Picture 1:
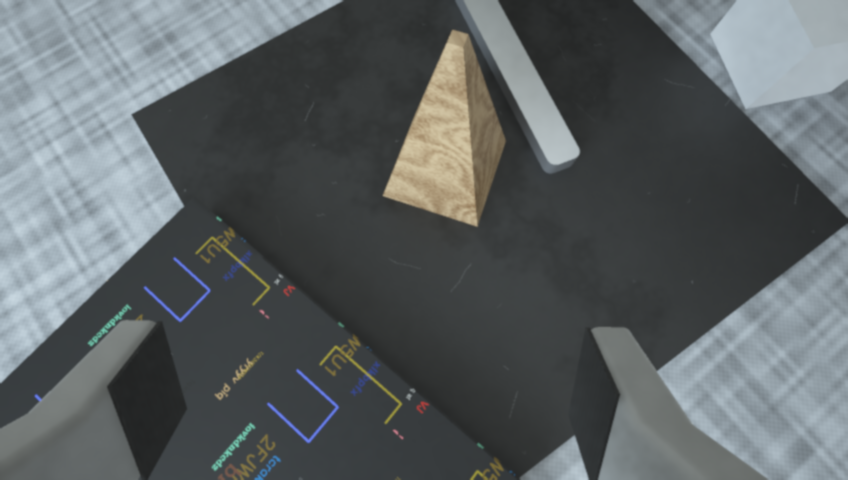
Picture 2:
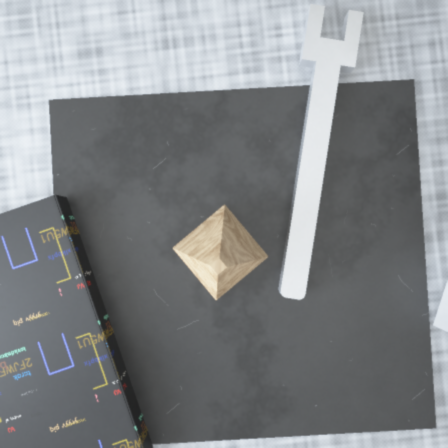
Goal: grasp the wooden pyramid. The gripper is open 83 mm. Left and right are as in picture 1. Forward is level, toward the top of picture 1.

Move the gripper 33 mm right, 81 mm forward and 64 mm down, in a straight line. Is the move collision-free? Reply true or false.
true

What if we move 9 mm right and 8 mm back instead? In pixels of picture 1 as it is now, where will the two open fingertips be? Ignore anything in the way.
[214, 405] and [623, 411]

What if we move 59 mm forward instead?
[211, 116] and [554, 121]

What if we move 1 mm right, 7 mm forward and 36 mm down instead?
[242, 349] and [540, 354]

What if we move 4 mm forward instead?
[178, 348] and [574, 354]

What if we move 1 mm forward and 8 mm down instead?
[193, 363] and [565, 369]

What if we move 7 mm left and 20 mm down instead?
[186, 371] and [525, 376]

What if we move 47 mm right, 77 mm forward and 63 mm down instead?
[411, 162] and [635, 165]
